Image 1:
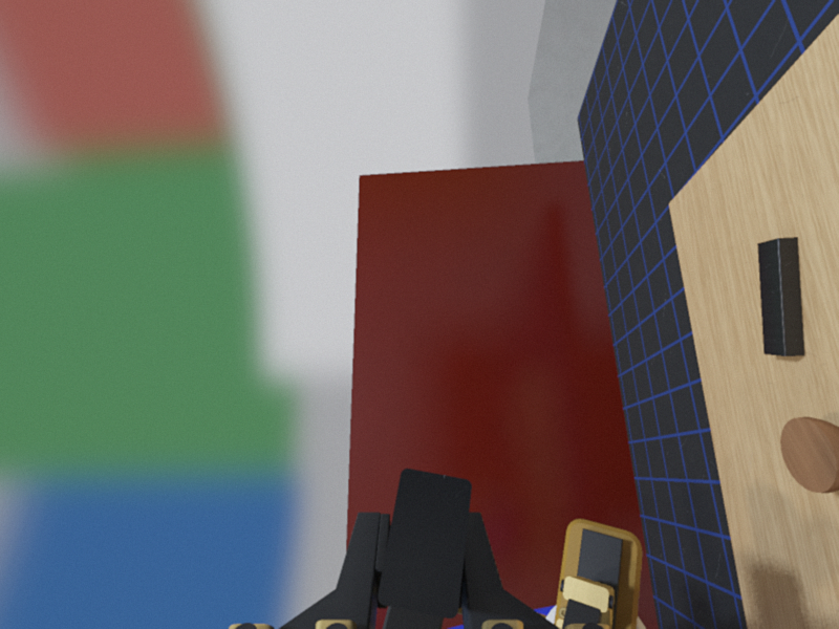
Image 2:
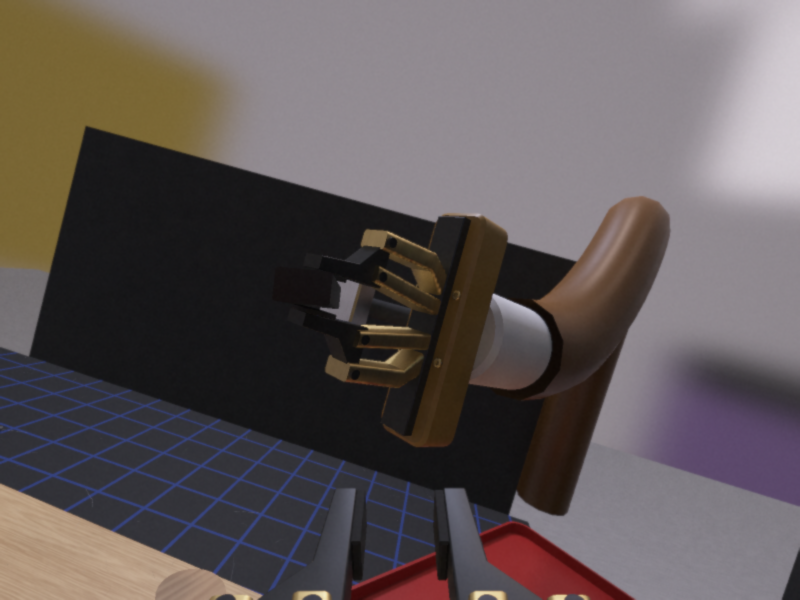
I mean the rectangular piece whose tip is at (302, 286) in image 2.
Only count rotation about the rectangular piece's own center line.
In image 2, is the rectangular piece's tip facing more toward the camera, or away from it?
Toward
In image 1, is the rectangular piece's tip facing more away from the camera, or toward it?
Away
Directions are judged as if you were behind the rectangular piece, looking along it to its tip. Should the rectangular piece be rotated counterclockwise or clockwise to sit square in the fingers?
Counterclockwise
